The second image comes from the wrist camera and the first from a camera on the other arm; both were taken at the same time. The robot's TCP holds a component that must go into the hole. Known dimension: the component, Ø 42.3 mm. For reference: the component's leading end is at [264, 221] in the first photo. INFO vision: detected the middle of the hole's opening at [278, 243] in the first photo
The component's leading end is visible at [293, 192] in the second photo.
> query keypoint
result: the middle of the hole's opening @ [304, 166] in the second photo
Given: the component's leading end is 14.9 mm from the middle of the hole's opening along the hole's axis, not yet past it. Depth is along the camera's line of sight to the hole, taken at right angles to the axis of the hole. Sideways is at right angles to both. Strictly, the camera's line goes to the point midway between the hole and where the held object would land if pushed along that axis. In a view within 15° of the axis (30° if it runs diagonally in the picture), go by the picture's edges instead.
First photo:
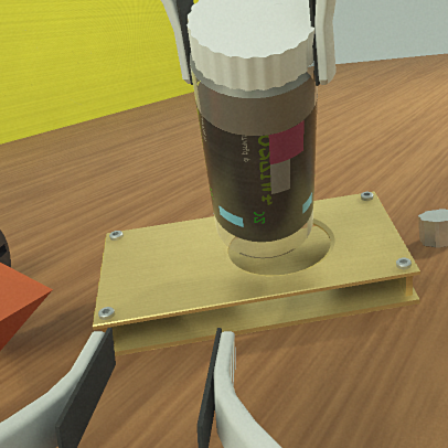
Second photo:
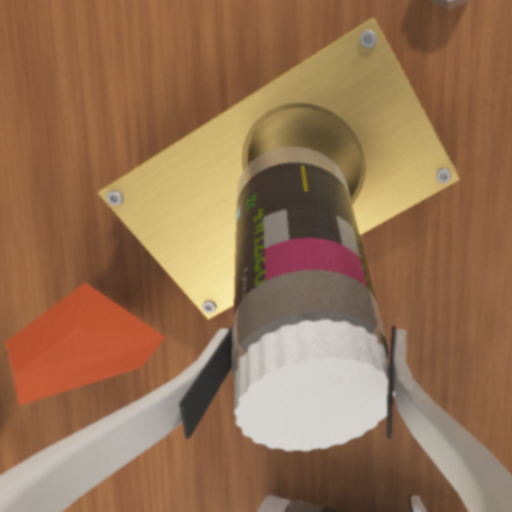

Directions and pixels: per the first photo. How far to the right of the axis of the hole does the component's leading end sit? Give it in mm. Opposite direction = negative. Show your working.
Leading end at [264, 221], hole at [278, 243]
Gap along the axis ≈ 14.9 mm
Pushed straight in, it lands at [268, 250]
Its miss has a component of 11.6 px left
Scale that way ≈ 2.21 px/mm
Offset = 11.6 / 2.21 = 5.2 mm
Answer: -5.2

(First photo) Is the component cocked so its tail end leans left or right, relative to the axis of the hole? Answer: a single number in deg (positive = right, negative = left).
3

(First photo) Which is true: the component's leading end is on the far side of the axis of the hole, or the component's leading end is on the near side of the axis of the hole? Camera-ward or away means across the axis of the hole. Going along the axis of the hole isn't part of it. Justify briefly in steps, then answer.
The first photo: leading end at [264, 221], hole at [278, 243]
The second photo: leading end at [293, 192], hole at [304, 166]
Let g be the gap along the axis, d the offset away from the first photo's camera, and s the offset to the right in the first photo
s ≈ -5.2 mm
In the first photo it looks 9.9 mm out along the axis: 0.84 g + 0.54 d + 0.01 s = 9.9
In the second photo it looks 1.7 mm across the axis (right is positive): -0.87 d + 0.5 s = 1.7
Solving: g = 15.0 mm, d = -4.9 mm
Answer: Near side

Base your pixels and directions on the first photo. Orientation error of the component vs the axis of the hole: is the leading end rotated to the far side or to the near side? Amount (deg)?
Far side, 20 deg
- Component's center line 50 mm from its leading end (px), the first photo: [259, 137]
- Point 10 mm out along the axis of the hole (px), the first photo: [276, 224]
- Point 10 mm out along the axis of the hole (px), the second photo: [300, 172]
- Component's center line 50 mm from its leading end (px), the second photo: [303, 277]
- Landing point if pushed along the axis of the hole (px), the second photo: [299, 182]
